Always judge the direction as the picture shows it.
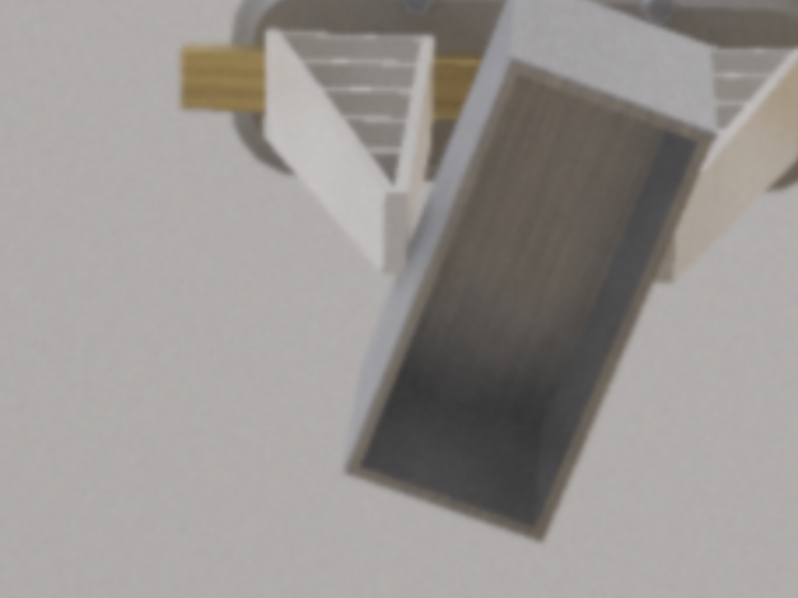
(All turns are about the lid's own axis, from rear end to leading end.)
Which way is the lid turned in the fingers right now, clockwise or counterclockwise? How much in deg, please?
19 degrees clockwise
